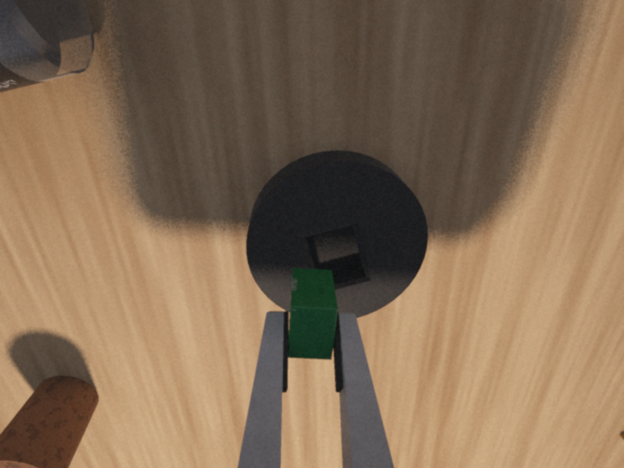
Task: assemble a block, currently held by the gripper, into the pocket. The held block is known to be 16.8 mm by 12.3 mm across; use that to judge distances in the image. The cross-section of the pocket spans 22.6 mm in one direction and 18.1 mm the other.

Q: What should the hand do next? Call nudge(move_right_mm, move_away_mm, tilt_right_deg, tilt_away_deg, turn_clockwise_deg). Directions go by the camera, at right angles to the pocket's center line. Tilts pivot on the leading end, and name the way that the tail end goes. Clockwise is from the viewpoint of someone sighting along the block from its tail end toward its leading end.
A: nudge(10.7, -1.1, 2, 6, -19)
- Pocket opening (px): (336, 259)
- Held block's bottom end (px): (310, 291)
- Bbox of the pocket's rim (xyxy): [304, 226, 366, 290]
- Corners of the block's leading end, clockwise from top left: (292, 267), (331, 269), (326, 314), (289, 312)
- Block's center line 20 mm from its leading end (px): (311, 329)
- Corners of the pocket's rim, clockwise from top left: (304, 239), (354, 226), (366, 278), (319, 290)
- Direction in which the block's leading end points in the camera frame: [-0.02, -0.36, 0.93]
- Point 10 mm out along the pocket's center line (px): (340, 275)
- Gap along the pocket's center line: 14.5 mm
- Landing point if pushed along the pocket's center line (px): (307, 267)
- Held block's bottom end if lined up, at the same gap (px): (342, 283)
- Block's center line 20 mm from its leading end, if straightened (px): (315, 334)
